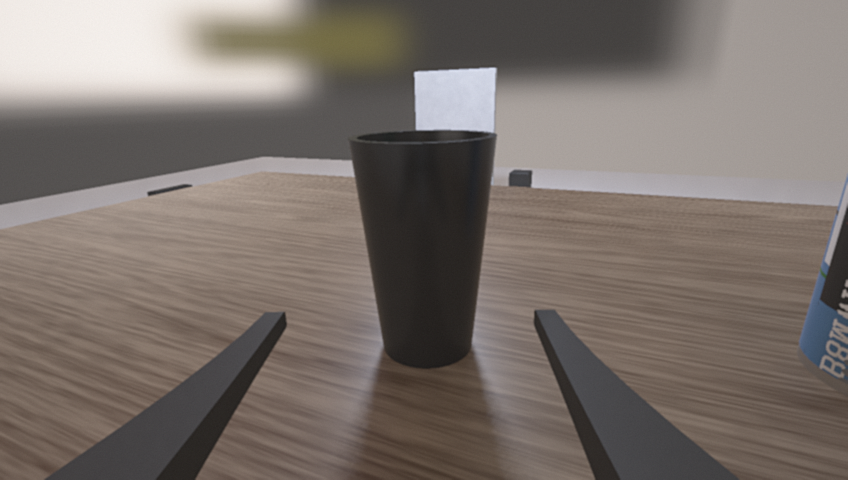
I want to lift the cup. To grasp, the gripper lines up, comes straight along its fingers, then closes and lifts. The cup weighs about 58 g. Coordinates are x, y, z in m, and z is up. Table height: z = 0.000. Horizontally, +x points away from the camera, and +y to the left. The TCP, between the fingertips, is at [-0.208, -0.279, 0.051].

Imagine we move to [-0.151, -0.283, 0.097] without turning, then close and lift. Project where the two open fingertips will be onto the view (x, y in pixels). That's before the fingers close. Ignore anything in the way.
[322, 155] and [516, 151]

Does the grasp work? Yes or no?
Yes

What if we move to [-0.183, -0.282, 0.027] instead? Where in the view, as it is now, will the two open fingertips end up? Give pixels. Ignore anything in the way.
[319, 339] and [523, 338]

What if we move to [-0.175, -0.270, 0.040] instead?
[292, 301] and [490, 299]

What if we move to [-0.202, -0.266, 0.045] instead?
[257, 323] and [491, 321]

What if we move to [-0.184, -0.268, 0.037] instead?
[283, 319] and [490, 317]

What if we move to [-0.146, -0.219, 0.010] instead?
[214, 332] and [377, 331]

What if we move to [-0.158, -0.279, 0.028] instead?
[325, 307] and [504, 305]

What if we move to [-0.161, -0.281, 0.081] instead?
[317, 198] and [515, 194]
